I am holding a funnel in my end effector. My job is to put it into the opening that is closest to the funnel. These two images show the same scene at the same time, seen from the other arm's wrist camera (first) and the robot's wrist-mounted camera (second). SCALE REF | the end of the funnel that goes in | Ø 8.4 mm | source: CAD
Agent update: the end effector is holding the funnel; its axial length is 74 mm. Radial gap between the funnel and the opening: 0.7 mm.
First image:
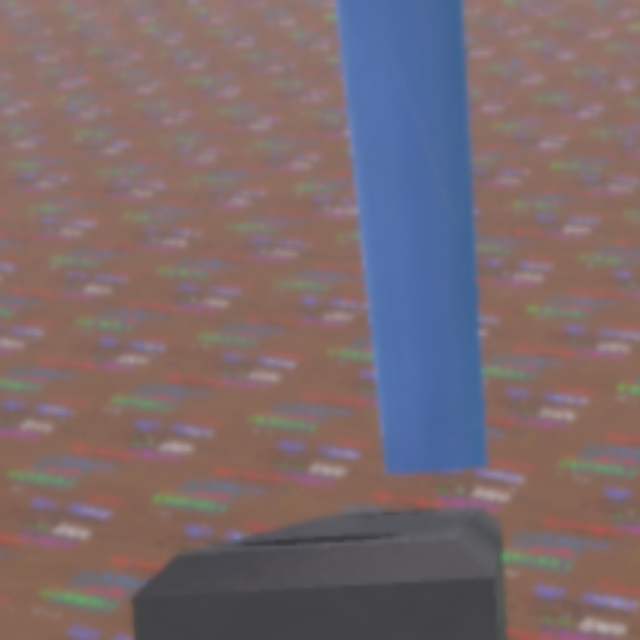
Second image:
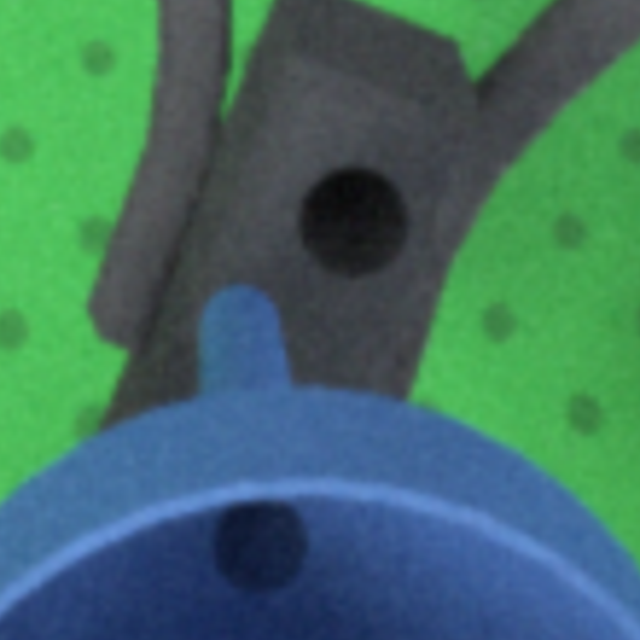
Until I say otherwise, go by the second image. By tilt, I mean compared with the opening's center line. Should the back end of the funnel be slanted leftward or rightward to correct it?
It should be slanted leftward.
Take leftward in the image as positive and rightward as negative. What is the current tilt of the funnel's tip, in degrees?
2.1°
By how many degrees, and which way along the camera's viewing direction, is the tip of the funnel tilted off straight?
1.6° away from the camera
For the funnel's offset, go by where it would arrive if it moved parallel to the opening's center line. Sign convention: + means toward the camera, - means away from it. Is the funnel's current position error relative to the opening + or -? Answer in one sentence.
The error is -.
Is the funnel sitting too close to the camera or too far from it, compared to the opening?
Too far
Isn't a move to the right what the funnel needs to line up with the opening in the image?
Yes
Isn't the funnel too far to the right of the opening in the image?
No
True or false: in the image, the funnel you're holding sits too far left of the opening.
True
